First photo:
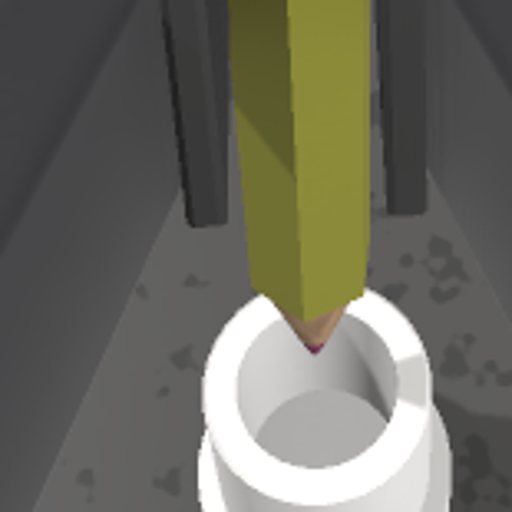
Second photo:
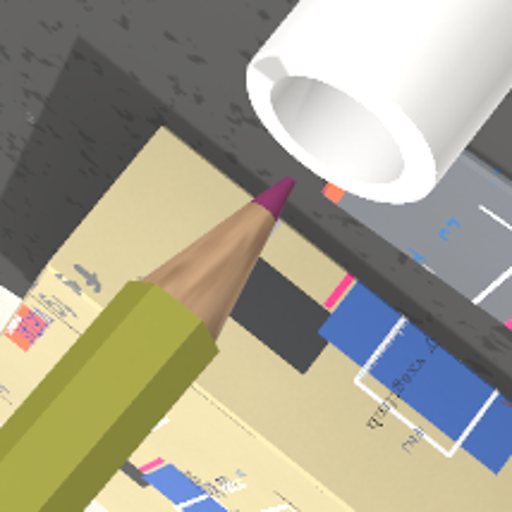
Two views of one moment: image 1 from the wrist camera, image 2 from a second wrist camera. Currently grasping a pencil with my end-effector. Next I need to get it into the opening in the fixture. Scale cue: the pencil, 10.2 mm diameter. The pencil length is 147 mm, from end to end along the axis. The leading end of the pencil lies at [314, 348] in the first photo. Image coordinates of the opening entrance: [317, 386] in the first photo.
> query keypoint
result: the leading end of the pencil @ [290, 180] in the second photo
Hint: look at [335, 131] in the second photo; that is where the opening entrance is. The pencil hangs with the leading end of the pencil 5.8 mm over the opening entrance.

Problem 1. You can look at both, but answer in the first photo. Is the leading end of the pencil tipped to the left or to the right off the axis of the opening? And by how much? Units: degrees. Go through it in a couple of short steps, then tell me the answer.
Leading end at [314, 348]
30 mm back along its center line: [307, 180]
If it were straight, that would be at [300, 201]
The difference has a component of 8.8 px to the right
At about 13.59 px/mm, that's 8.8 / 13.59 = 0.6 mm
Its tail end leans asin(0.6 / 30) = 1° that way, so its leading end points to the left
So: 1° left

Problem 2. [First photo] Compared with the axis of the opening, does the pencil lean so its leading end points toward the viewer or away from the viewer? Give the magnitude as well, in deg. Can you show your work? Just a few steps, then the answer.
If it were straight, the pencil would be seen about 20° from end-on
It's seen about 24° from end-on
Its tail end leans 24 - 20 = 4° away from the viewer, so its leading end points toward the viewer
So: 4° toward

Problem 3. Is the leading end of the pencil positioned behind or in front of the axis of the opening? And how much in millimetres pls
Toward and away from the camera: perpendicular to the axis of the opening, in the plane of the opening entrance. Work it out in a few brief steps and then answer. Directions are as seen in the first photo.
The first photo: leading end at [314, 348], opening at [317, 386]
The second photo: leading end at [290, 180], opening at [335, 131]
Let g be the gap along the axis, d the offset away from the first photo's camera, and s the offset to the right in the first photo
s ≈ 0.1 mm
In the first photo it looks 3.0 mm out along the axis: 0.33 g + 0.94 d = 3.0
In the second photo it looks 5.7 mm out along the axis: 0.89 g + 0.43 d - 0.1 s = 5.7
Solving: g = 5.9 mm, d = 1.1 mm
So: 1.1 mm behind
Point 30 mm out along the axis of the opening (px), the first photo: [303, 247]
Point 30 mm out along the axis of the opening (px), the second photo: [133, 382]
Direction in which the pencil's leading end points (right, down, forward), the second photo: [0.66, -0.74, 0.13]
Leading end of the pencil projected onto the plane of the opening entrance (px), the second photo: [328, 132]
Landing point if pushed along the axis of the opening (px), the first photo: [317, 373]

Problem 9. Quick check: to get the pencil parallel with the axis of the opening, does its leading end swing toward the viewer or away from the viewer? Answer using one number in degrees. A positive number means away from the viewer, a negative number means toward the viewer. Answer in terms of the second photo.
+3
